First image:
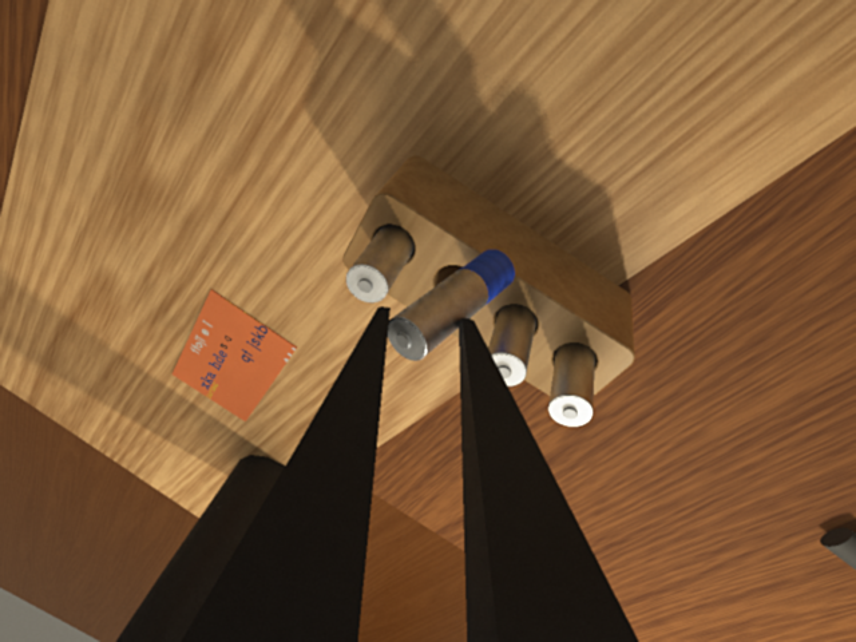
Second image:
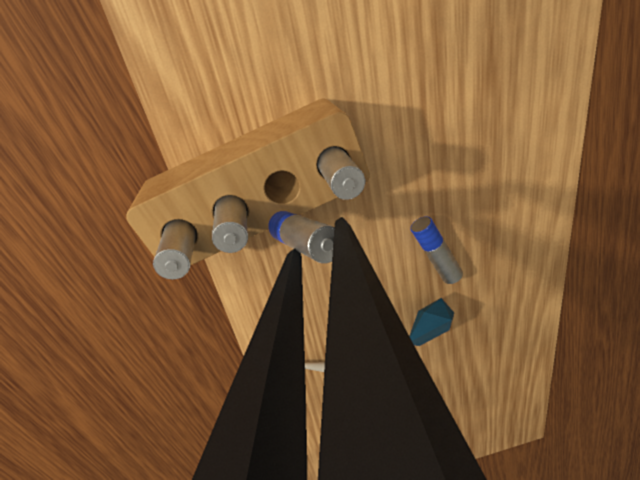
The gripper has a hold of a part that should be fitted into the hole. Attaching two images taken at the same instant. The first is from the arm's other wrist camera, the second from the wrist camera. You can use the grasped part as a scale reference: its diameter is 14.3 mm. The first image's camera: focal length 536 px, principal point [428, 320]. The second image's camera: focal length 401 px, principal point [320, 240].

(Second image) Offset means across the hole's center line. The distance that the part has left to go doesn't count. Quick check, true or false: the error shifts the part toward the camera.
False
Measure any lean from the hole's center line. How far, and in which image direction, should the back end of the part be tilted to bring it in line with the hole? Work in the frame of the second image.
17° to the left
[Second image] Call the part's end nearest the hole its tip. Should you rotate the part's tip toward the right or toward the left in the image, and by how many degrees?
Toward the right, 17°
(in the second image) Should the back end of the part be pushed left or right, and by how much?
Left, 17°
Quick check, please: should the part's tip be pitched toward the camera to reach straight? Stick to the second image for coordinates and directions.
Yes
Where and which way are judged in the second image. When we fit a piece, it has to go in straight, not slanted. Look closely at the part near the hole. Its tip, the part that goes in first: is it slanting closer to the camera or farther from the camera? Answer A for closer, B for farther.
B
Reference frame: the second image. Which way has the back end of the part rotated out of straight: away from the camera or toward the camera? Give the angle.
Toward the camera, 13°
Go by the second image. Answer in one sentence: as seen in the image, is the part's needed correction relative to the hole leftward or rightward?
Its needed correction is rightward.
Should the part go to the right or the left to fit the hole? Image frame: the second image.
It should go to the right.
